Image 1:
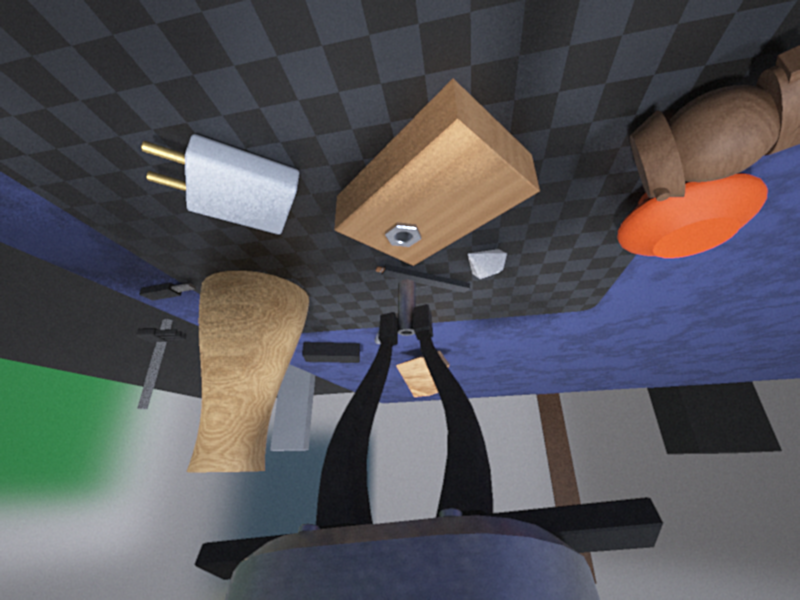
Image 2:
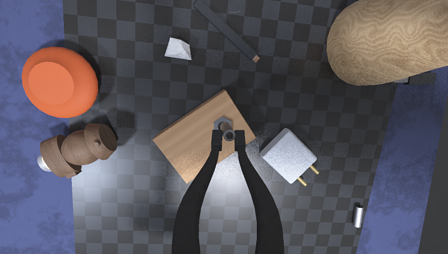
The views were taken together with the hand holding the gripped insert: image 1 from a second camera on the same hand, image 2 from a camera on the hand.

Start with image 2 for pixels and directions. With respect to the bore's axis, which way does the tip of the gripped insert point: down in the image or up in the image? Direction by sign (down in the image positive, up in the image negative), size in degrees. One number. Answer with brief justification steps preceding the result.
Tip at (225, 127)
20 mm back along its center line: (228, 133)
If it were straight, that would be at (228, 132)
The difference has a component of 0.7 px down in the image
At about 1.31 px/mm, that's 0.7 / 1.31 = 0.5 mm
Its back end leans asin(0.5 / 20) = 1° that way, so its tip points up in the image
Final answer: -1

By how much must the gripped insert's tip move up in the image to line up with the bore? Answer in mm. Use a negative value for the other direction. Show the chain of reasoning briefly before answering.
Tip at (225, 127), bore at (222, 126)
Gap along the axis ≈ 24.8 mm
Pushed straight in, it lands at (222, 121)
Its miss has a component of 5.3 px up in the image
Scale that way ≈ 1.04 px/mm
Offset = 5.3 / 1.04 = 5.1 mm
Final answer: -5.1
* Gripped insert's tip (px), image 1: (406, 283)
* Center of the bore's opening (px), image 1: (403, 237)
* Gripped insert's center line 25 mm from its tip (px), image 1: (406, 330)
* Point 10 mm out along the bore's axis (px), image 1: (403, 253)
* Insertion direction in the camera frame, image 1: [-0.01, -0.91, 0.42]
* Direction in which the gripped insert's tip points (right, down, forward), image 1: [0.01, -0.90, 0.43]
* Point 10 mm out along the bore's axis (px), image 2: (223, 129)
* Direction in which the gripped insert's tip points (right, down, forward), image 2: [-0.11, -0.23, 0.97]
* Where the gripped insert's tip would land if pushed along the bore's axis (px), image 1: (406, 242)
